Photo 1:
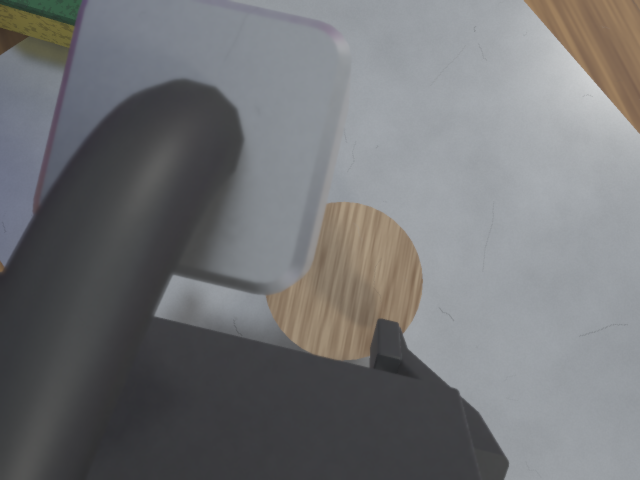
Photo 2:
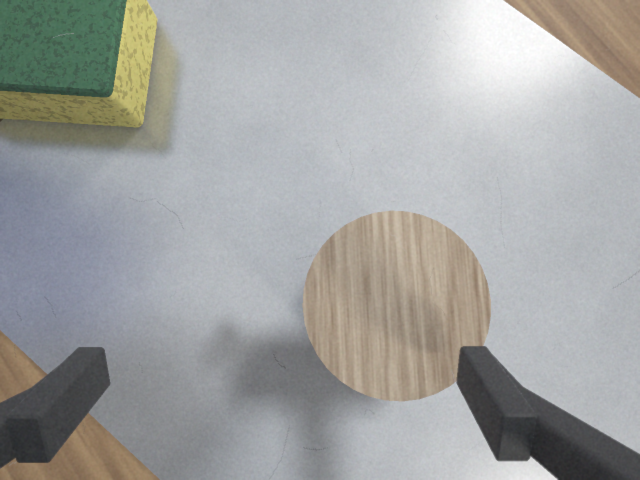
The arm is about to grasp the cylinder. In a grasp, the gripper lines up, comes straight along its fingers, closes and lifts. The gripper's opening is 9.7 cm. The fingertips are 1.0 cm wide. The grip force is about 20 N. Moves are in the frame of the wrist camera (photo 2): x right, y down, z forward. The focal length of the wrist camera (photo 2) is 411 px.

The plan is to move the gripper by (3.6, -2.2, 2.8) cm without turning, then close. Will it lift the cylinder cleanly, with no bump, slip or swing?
Yes.

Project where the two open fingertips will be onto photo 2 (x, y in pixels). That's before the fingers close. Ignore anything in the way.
(255, 276) and (534, 275)

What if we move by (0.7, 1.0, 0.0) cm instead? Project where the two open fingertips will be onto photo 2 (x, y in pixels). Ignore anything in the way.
(132, 402) and (481, 401)

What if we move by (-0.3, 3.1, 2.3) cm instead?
(134, 435) and (424, 435)

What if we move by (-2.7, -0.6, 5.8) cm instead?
(114, 308) and (345, 307)

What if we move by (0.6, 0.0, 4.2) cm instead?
(181, 332) and (436, 331)

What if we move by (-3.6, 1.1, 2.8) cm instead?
(46, 374) and (326, 373)

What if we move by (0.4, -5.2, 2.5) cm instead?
(159, 188) and (446, 188)
